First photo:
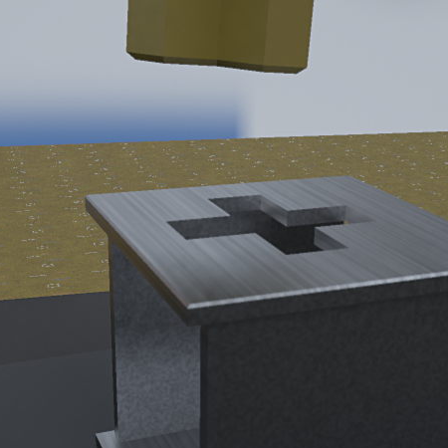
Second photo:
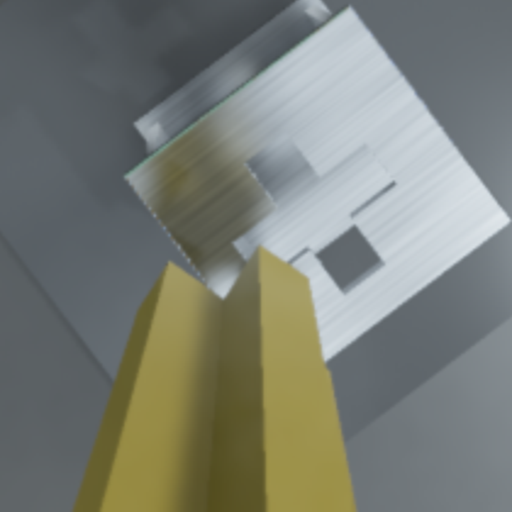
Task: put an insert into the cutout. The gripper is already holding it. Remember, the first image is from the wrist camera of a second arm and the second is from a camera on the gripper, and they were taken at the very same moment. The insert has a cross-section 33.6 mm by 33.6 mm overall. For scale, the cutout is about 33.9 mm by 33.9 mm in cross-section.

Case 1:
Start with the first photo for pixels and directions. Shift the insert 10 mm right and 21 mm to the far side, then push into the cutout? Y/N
No. That move goes the wrong way. Tilt the insert's rear end 3 degrees left and 4 degrees to the near side, pivoting on its tip. Turn it 20 degrees clockwise, as seen from its rear end. Move the insert 10 mm right and 21 mm to the near side. Then push it straight in.
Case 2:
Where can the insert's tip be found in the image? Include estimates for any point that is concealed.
(219, 65)
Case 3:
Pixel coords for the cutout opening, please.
(272, 221)
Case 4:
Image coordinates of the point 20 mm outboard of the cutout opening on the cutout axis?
(276, 99)
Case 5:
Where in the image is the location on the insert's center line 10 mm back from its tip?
(223, 7)
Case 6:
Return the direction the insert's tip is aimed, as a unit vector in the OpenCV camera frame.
[-0.08, 0.95, 0.29]
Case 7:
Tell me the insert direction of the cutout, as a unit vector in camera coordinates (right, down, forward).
[-0.03, 0.93, 0.36]
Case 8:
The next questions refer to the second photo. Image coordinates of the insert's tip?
(232, 337)
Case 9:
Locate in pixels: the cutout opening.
(314, 213)
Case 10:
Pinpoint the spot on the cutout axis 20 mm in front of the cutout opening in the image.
(332, 248)
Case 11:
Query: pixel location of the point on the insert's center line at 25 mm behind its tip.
(229, 405)
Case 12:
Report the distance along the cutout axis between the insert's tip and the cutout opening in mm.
23 mm
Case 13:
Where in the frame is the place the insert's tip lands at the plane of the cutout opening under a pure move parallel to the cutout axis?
(225, 286)
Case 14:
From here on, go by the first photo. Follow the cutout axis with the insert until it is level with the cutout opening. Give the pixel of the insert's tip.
(217, 188)
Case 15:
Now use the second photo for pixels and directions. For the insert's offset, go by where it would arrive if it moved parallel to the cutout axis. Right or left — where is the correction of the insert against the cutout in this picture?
Right
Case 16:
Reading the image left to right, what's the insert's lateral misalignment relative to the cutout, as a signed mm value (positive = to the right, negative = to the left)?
-22 mm
